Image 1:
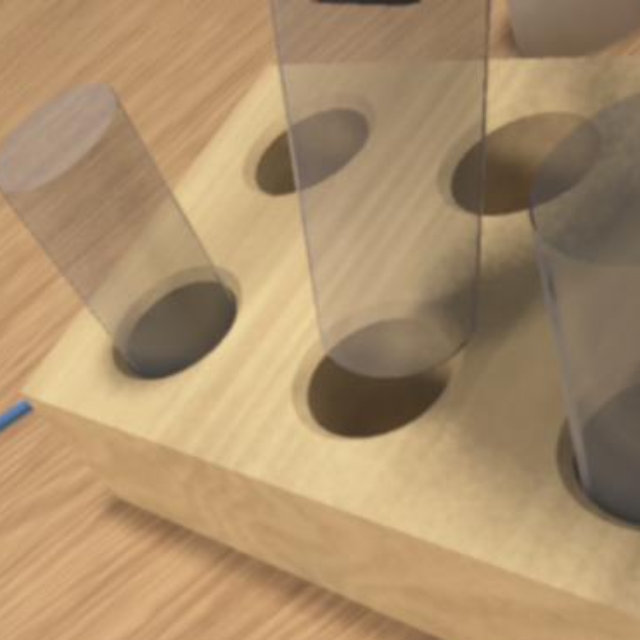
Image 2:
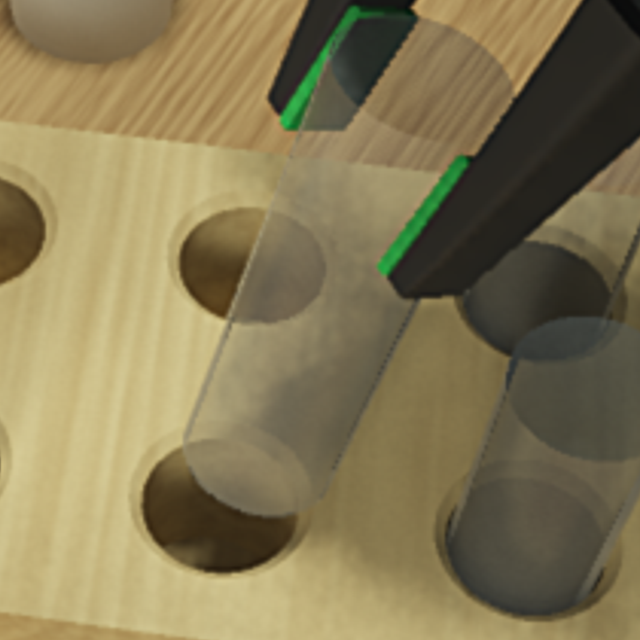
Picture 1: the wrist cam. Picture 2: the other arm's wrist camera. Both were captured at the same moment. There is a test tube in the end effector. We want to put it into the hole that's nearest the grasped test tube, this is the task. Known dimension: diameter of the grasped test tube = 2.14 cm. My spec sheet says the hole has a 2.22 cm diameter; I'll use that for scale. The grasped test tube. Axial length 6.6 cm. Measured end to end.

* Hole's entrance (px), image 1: [374, 368]
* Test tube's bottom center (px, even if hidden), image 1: [396, 326]
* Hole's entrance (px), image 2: [221, 498]
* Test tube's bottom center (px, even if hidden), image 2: [255, 459]
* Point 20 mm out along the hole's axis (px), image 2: [233, 418]
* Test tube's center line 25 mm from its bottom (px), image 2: [310, 334]
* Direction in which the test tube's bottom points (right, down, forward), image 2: [-0.19, 0.58, 0.80]
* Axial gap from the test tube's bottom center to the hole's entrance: 6.0 mm
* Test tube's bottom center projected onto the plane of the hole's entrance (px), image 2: [251, 482]
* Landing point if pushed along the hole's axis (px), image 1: [408, 356]
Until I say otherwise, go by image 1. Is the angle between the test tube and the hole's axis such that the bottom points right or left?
Left
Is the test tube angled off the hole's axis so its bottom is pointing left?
Yes
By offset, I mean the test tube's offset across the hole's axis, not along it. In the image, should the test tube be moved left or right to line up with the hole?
Left
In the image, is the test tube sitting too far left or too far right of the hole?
Right
